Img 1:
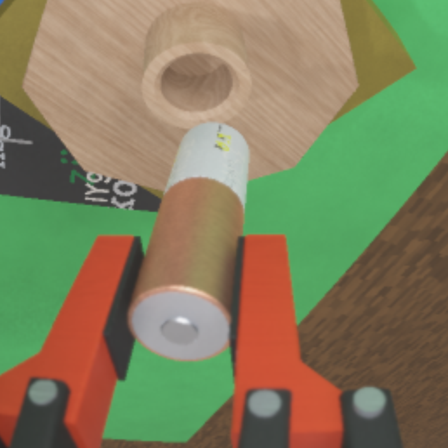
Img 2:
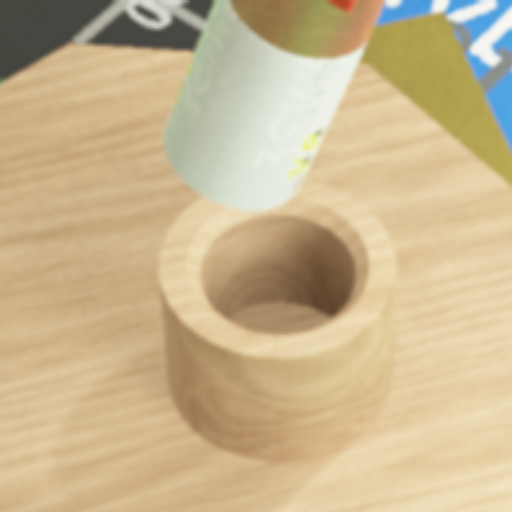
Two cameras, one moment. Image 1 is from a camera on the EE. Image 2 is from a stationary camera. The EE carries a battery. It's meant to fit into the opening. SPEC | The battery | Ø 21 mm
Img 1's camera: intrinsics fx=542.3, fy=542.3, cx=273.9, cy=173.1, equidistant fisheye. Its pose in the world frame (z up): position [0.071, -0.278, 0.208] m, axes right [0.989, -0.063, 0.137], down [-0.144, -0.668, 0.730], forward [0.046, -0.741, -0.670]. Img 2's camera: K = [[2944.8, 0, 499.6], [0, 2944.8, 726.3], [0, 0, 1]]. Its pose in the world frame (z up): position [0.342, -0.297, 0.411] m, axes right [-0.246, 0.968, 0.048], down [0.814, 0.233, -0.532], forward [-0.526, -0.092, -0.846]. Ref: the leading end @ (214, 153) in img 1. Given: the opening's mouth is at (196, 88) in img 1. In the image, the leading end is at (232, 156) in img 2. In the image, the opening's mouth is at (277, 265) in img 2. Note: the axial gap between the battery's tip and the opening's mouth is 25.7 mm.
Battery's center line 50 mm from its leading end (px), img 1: (192, 262)
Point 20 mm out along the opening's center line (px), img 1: (198, 129)
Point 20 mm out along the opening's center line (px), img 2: (275, 174)
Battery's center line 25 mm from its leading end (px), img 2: (286, 33)
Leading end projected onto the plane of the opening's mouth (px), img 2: (237, 274)
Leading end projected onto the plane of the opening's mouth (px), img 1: (209, 99)

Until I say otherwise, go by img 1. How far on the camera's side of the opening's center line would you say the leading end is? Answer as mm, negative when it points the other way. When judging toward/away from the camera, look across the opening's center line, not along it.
-4.9

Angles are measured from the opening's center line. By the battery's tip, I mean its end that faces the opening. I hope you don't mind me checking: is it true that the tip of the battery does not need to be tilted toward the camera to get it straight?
No

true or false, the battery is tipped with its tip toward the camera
false

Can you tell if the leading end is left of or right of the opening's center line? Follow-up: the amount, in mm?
Right, 4.0 mm

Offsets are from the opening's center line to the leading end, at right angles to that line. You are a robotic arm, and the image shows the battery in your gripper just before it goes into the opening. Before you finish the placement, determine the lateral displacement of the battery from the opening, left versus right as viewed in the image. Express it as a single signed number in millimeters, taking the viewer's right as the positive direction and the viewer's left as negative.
+4.0 mm
